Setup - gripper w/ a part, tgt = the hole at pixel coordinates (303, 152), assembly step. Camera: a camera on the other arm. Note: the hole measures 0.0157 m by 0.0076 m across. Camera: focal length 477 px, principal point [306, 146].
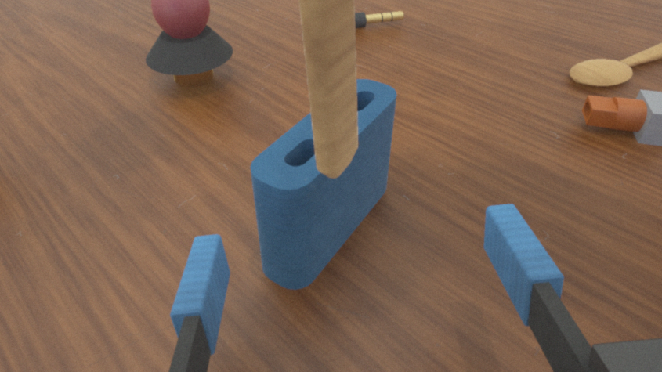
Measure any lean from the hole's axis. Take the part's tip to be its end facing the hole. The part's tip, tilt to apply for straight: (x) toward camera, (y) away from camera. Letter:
x

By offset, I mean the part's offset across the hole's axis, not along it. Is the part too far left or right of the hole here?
right

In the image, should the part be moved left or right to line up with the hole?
Left

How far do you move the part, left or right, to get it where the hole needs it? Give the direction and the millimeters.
9.8 mm left

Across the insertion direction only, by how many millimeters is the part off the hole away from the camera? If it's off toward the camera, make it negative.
-31.8 mm

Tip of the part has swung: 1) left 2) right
2
